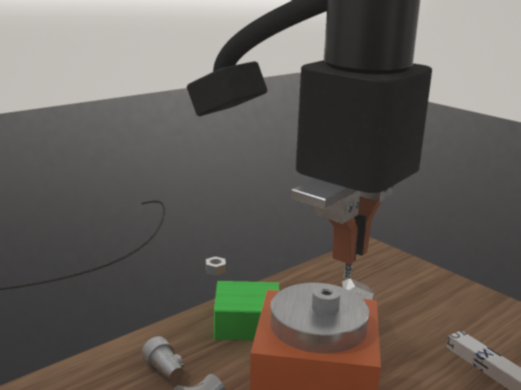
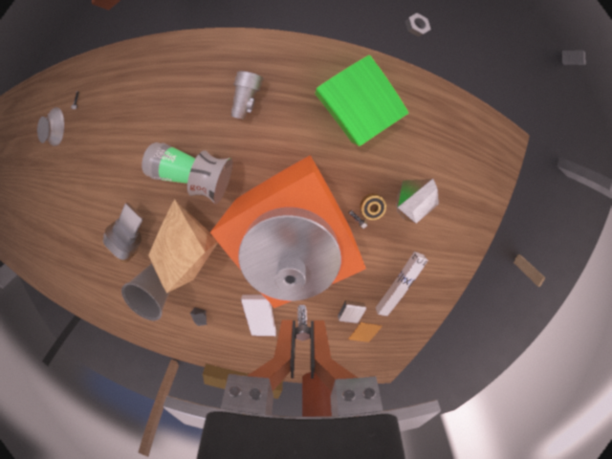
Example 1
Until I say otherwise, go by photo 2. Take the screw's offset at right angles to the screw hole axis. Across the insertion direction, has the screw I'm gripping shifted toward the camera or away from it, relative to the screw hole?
It has shifted away from the camera.
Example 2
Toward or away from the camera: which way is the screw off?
Away from the camera
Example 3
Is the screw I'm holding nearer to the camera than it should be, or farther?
It's farther than it should be.
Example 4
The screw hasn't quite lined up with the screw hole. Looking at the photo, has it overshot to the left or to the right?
It has overshot to the right.
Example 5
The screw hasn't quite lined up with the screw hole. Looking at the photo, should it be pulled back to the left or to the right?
It should be pulled back to the left.
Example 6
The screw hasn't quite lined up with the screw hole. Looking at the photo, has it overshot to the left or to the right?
It has overshot to the right.
